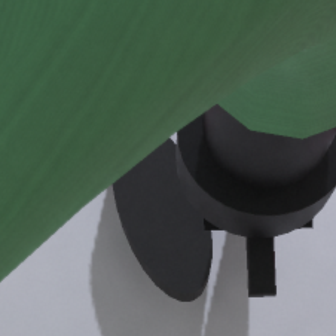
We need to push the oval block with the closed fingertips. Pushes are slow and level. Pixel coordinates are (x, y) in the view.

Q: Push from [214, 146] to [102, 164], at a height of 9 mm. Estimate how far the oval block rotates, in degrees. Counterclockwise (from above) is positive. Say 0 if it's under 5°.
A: 46

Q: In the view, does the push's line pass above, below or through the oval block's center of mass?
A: Above it

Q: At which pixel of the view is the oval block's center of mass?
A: [160, 209]

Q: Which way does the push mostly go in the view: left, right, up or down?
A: left
